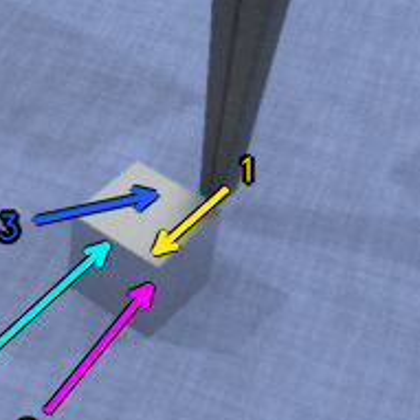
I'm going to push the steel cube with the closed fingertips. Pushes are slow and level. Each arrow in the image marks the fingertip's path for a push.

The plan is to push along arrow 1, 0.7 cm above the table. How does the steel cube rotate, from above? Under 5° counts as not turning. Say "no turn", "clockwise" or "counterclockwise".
no turn
